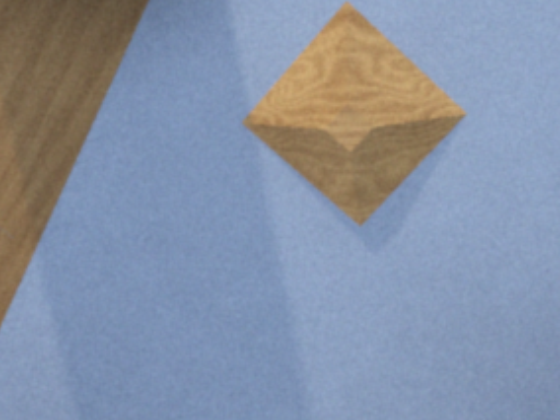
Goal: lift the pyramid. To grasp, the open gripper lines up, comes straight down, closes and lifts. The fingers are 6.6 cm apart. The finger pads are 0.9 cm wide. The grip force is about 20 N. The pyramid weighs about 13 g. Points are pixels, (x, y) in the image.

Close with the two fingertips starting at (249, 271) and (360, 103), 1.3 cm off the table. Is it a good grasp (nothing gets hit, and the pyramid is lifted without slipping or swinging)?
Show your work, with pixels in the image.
Way in: a finger hits the pyramid at (348, 97).
Answer: No.
